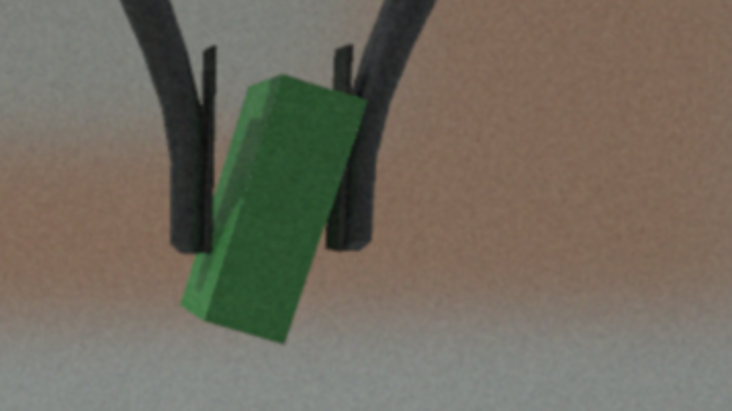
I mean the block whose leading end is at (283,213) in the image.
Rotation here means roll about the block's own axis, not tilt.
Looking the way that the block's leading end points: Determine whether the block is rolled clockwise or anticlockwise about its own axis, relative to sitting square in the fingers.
Anticlockwise
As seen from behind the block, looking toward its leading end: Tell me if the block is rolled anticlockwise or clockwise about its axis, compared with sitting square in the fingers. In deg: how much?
Anticlockwise, 17°
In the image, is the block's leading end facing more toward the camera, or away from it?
Toward
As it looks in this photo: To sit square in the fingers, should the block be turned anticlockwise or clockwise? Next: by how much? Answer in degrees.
Anticlockwise, 17°
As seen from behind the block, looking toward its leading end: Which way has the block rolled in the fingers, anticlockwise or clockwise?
Anticlockwise
